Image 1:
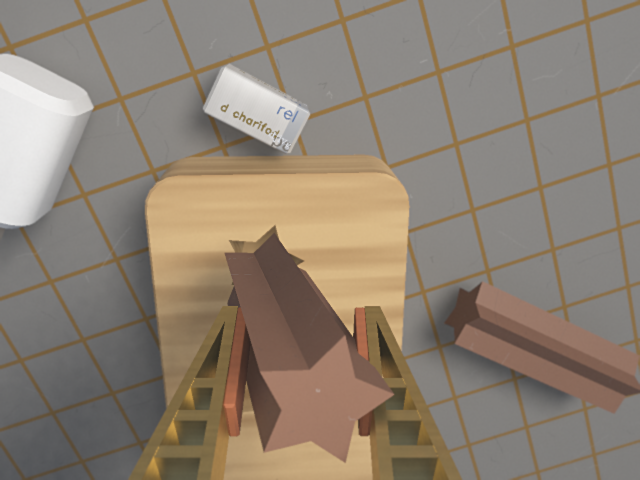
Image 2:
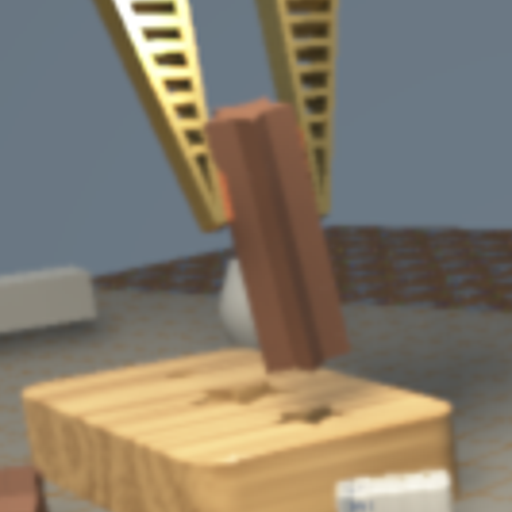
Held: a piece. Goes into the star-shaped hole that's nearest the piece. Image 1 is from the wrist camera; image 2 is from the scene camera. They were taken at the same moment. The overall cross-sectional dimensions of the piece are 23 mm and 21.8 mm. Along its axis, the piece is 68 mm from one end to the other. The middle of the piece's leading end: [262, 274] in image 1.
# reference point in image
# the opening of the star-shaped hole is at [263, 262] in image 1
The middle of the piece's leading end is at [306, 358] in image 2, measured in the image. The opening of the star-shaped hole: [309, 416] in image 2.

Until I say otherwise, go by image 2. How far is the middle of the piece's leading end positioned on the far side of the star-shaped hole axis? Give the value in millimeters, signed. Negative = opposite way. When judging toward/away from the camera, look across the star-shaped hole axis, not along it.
-2.7
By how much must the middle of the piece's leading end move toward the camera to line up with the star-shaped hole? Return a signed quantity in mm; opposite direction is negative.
-2.7
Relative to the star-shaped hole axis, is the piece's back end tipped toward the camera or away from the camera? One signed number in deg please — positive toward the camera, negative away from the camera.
9.2
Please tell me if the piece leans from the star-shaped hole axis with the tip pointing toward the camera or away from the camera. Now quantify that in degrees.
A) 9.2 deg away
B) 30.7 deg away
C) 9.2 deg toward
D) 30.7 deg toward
A
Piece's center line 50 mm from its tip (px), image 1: [299, 354]
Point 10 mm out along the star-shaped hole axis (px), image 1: [262, 275]
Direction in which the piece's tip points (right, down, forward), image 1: [-0.23, -0.25, 0.94]
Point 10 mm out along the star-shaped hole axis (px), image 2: [304, 380]
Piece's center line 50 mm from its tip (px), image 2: [262, 179]
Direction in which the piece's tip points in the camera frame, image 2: [0.16, 0.90, 0.40]
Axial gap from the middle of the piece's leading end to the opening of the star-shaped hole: 16.2 mm
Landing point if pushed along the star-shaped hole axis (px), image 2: [313, 417]
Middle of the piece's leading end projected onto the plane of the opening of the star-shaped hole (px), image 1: [263, 252]
